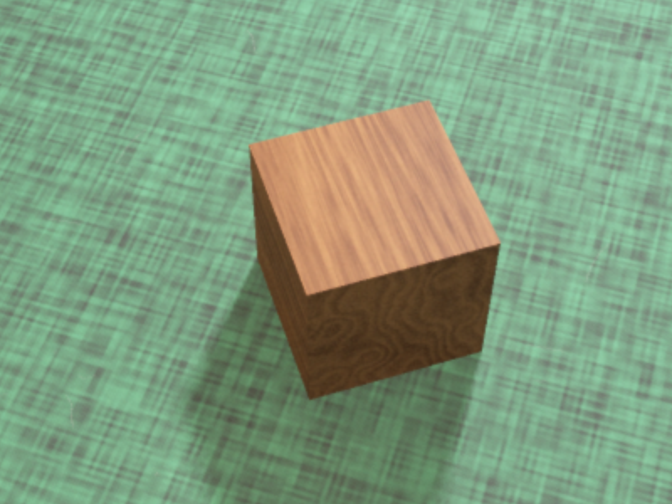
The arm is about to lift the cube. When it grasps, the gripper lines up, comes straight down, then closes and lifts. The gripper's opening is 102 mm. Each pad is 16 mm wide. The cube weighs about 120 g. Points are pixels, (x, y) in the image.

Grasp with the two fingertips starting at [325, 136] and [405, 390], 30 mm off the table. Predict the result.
It's held firmly, and lifts cleanly.
